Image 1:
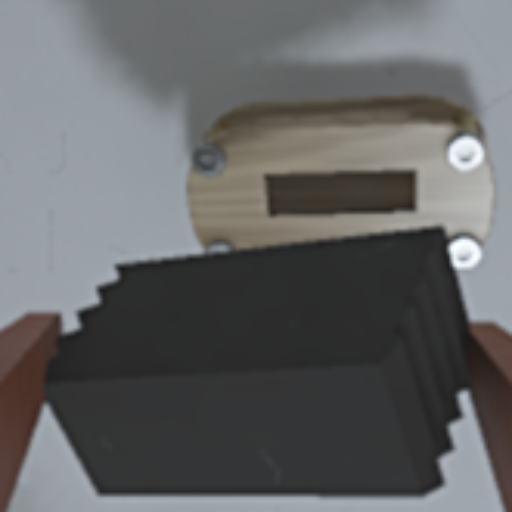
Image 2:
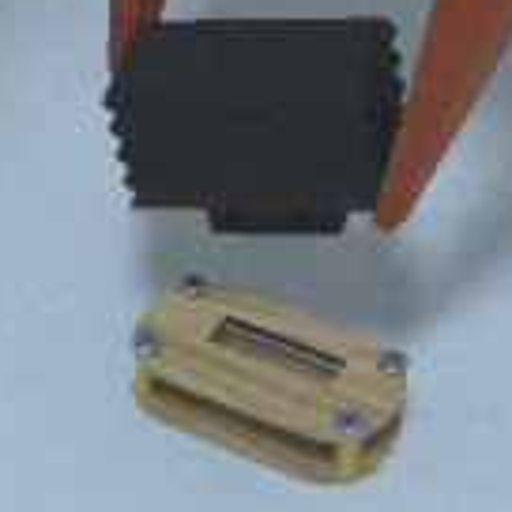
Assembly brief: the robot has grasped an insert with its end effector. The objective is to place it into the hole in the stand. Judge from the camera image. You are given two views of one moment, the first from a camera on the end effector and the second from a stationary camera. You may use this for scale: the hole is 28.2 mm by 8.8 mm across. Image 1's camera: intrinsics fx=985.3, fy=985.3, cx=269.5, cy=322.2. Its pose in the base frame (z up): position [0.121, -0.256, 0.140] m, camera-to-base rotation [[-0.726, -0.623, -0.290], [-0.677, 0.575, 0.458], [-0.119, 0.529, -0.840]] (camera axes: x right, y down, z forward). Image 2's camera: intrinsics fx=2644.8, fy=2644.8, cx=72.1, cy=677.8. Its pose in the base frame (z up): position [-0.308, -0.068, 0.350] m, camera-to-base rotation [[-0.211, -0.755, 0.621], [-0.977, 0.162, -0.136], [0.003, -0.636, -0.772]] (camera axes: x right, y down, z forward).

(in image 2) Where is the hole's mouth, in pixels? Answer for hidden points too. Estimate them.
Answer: (277, 350)

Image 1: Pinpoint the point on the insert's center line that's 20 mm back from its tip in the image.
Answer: (273, 339)

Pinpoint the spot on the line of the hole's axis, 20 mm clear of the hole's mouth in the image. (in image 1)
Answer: (334, 242)

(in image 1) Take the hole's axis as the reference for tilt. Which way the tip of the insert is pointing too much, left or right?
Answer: It points too much to the right.

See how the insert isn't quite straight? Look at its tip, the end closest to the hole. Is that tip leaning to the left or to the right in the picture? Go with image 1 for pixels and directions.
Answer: Right

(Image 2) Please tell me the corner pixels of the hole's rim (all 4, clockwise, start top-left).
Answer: (226, 314), (348, 361), (329, 387), (207, 340)

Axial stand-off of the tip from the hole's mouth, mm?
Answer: 31.6 mm

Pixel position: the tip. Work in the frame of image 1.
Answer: (313, 264)

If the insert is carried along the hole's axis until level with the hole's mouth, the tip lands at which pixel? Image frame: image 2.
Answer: (272, 340)

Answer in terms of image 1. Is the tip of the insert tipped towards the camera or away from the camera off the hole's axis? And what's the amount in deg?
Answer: 7° towards

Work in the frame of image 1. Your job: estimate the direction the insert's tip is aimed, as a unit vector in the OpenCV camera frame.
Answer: [0.32, -0.58, 0.74]

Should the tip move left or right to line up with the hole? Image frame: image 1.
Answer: right

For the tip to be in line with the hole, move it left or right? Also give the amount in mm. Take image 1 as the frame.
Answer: 2.8 mm right

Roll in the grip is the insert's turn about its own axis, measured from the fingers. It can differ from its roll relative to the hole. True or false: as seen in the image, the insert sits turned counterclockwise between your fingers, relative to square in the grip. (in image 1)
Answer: True

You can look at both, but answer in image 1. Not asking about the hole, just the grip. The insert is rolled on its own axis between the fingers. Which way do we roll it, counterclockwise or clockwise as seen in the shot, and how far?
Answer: Clockwise, 21°

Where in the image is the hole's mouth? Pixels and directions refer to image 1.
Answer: (341, 193)

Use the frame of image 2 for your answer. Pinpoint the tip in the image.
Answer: (282, 222)

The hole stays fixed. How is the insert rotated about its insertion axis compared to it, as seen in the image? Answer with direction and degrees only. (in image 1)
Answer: counterclockwise 13 degrees

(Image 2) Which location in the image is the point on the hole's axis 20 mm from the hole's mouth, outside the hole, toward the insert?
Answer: (283, 277)

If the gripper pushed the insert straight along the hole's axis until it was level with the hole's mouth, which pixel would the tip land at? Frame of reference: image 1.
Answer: (327, 182)

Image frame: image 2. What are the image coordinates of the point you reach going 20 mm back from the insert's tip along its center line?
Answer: (264, 142)

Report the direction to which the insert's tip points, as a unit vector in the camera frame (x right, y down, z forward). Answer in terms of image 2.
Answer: [0.22, 0.65, 0.73]

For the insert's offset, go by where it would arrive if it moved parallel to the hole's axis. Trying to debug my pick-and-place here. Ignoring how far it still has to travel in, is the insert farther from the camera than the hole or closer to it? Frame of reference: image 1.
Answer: Closer

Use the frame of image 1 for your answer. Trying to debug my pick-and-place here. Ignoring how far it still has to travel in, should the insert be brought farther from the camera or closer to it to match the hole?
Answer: Farther

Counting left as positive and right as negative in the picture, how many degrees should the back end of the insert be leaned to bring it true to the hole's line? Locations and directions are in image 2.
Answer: -13°

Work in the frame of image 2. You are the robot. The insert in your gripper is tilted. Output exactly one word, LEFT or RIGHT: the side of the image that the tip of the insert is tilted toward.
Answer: RIGHT
